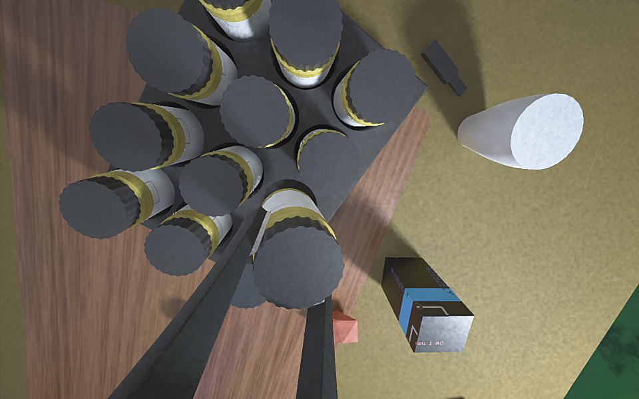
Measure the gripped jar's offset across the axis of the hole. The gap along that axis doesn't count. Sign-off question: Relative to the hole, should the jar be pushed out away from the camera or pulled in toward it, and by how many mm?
Out away from the camera, 4.2 mm

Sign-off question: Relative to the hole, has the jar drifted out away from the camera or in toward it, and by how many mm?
In toward the camera, 4.2 mm

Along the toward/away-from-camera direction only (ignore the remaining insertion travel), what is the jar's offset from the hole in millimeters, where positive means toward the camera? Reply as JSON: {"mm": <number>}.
{"mm": 4.2}

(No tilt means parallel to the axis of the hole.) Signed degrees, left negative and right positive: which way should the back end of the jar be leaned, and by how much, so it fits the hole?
-7°

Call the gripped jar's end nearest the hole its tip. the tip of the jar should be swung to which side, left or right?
right

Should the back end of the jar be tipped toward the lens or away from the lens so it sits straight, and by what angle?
Away from the lens, 5°

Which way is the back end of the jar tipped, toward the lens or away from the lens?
Toward the lens
